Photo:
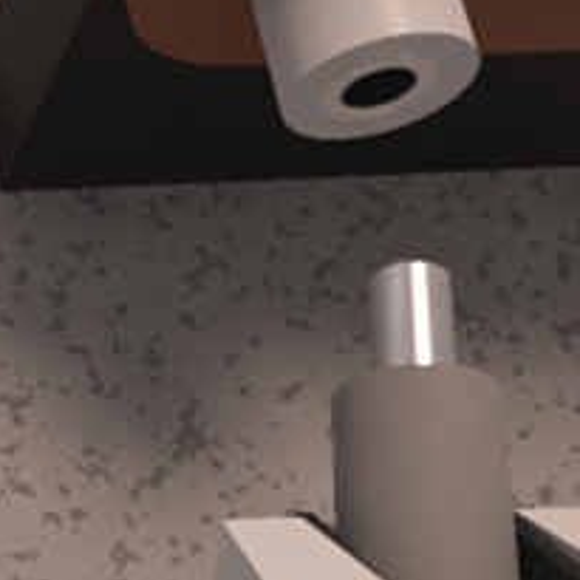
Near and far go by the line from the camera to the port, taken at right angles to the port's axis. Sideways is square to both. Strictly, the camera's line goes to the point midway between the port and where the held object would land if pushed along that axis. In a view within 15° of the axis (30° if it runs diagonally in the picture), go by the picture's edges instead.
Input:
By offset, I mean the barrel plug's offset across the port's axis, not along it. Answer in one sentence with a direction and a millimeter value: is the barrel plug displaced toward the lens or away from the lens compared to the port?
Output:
It is displaced 3.1 mm toward the lens.
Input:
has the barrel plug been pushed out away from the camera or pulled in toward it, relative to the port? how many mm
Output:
pulled in toward the camera, 3.1 mm
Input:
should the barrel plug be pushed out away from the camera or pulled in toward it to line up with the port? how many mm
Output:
pushed out away from the camera, 3.1 mm
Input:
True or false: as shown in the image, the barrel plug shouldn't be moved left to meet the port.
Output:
True
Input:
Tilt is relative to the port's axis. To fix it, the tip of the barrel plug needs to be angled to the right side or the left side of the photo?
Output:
It needs to be angled to the left side.
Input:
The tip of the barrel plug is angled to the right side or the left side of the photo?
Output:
It is angled to the right side.
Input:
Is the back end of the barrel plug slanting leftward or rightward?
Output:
It slants leftward.
